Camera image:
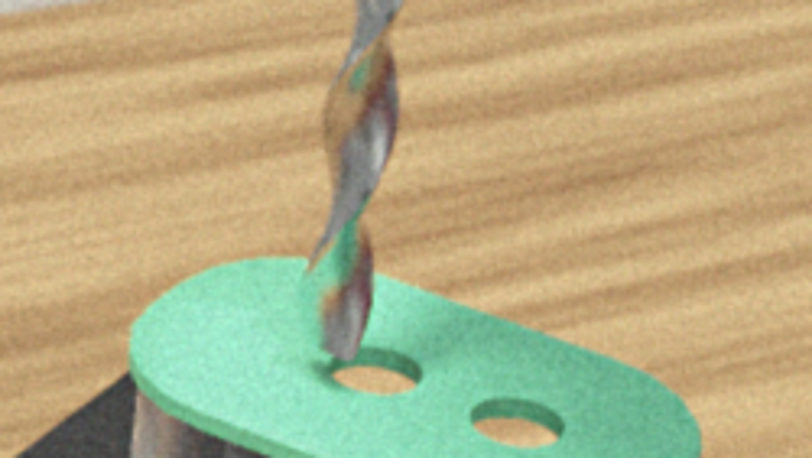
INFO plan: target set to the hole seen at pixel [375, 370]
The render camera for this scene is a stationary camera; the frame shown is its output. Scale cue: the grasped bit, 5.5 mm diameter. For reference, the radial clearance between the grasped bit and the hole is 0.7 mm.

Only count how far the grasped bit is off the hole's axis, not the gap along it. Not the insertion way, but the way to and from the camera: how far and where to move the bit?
2.5 mm farther from the camera

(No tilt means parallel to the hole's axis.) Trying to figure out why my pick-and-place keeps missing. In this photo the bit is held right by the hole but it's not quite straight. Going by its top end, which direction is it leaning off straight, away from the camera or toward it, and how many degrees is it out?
Away from the camera, 2.5°

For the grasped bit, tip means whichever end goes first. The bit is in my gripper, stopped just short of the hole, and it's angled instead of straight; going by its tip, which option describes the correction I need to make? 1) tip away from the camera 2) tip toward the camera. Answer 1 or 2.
1

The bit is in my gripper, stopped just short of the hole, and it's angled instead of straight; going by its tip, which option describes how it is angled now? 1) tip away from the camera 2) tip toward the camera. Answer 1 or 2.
2

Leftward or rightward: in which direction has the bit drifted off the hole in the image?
Leftward

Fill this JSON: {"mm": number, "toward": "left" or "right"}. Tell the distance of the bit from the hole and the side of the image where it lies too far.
{"mm": 3.6, "toward": "left"}
